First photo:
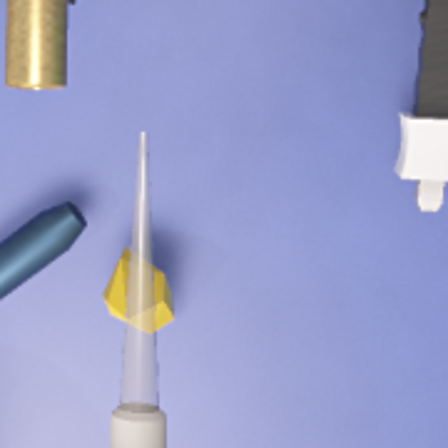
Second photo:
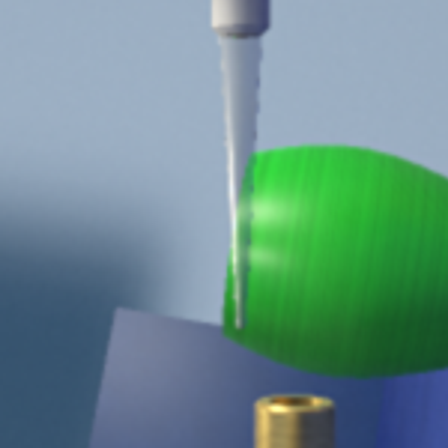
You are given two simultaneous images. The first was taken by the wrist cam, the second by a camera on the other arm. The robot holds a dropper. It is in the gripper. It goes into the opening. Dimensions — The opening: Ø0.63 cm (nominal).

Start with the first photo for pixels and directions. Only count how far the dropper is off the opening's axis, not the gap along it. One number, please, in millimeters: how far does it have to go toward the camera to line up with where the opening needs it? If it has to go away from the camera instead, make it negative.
-10.3 mm
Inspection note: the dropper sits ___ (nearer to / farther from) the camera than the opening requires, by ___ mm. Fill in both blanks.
Nearer to, 10.3 mm
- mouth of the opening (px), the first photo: (35, 87)
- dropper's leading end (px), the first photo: (143, 132)
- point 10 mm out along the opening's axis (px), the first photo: (35, 152)
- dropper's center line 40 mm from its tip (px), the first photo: (139, 408)
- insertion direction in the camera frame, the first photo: [0.01, -1.00, -0.04]
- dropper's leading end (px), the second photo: (241, 327)
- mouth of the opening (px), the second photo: (295, 401)
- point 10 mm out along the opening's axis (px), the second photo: (295, 318)
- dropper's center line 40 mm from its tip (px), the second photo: (240, 34)
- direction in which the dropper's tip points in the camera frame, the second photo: [0.00, 1.00, -0.01]
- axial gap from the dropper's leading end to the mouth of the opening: 6.7 mm
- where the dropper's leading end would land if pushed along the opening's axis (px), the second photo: (241, 377)
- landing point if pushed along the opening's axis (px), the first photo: (144, 85)
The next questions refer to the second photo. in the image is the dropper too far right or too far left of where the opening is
too far left
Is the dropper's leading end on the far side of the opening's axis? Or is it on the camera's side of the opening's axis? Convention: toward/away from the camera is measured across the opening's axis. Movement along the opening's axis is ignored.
far side
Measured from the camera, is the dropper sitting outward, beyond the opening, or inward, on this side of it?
Outward
